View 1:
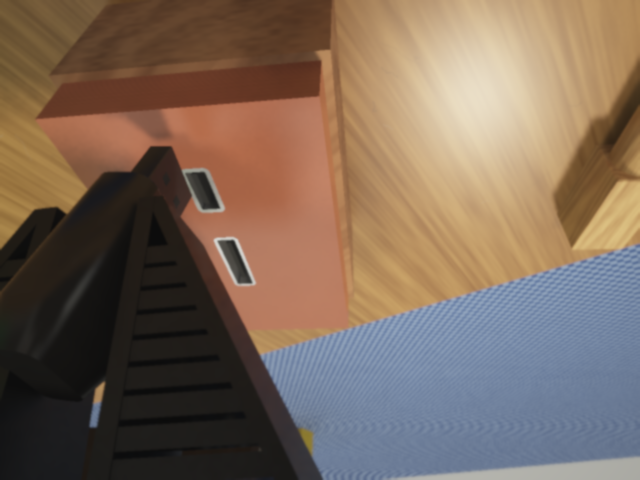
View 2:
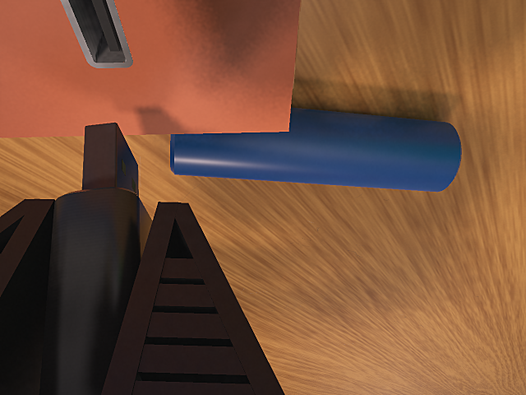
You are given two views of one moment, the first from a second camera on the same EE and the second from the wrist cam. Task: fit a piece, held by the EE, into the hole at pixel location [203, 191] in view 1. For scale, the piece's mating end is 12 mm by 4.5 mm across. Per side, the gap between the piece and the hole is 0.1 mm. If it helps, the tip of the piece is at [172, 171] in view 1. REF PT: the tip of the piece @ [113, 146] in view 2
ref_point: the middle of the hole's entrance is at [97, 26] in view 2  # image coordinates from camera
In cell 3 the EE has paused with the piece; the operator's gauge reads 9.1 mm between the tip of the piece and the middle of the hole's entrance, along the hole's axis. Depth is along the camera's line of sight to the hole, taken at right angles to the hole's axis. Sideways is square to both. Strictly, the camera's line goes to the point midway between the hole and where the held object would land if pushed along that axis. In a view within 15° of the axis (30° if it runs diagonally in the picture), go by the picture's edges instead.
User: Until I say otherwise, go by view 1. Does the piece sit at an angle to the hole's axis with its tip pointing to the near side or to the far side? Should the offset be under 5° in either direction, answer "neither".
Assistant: neither
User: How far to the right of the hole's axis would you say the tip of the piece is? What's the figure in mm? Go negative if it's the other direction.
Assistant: -7
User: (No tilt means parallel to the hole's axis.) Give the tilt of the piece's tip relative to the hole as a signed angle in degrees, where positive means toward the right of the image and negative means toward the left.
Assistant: +9°
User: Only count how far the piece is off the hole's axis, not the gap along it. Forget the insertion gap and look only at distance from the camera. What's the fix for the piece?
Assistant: Move it away from the camera.
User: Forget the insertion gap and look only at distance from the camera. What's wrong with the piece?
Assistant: Too close to the camera.
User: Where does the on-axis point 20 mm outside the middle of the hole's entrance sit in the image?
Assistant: [183, 261]
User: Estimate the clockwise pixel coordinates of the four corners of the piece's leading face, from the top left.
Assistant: [149, 145], [172, 145], [193, 195], [172, 195]
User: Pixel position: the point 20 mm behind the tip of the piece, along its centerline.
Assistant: [123, 246]
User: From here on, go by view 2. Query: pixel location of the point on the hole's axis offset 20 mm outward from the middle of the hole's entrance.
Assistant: [64, 140]
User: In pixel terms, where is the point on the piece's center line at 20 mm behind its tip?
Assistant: [112, 272]
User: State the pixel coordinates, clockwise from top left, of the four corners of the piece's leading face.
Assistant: [84, 124], [116, 120], [138, 164], [111, 168]
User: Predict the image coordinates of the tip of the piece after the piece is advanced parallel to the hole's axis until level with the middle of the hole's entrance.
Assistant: [122, 103]
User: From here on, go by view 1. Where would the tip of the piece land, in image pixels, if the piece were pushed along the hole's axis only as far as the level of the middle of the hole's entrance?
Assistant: [183, 141]
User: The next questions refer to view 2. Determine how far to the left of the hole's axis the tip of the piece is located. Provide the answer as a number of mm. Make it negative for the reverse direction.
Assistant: -6
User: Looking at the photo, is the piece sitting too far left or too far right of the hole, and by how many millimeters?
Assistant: Too far right, 6 mm
